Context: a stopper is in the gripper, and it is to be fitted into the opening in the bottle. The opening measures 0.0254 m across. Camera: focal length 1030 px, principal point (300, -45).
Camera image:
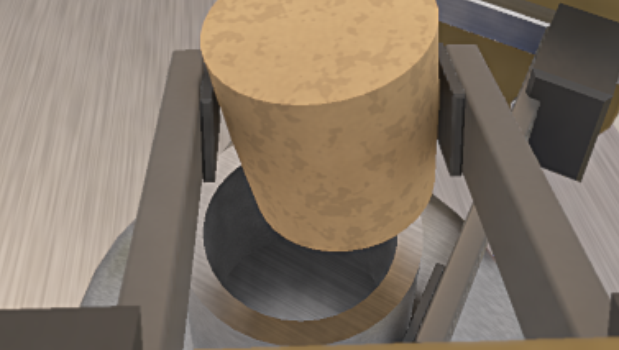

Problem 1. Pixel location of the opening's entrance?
(300, 228)
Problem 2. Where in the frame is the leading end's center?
(344, 178)
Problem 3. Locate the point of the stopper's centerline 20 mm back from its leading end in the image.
(323, 54)
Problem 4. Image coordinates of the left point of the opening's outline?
(203, 223)
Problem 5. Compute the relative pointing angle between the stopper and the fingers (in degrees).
73°
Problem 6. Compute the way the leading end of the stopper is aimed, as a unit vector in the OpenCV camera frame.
[0.14, 0.81, 0.57]
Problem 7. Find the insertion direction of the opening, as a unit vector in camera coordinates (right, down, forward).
[-0.01, 0.71, 0.70]
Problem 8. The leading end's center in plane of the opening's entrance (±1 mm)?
No
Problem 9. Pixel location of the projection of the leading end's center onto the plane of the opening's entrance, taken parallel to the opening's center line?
(341, 230)
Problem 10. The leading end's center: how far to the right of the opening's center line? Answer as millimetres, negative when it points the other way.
5
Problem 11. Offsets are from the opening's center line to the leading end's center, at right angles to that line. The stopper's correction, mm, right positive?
-5 mm
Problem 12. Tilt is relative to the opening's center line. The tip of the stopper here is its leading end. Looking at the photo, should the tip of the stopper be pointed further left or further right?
It should be pointed further left.
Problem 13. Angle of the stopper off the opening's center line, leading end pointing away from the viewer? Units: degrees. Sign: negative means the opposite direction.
-9
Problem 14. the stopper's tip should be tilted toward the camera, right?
no
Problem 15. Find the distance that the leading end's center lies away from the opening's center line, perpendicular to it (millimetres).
5 mm
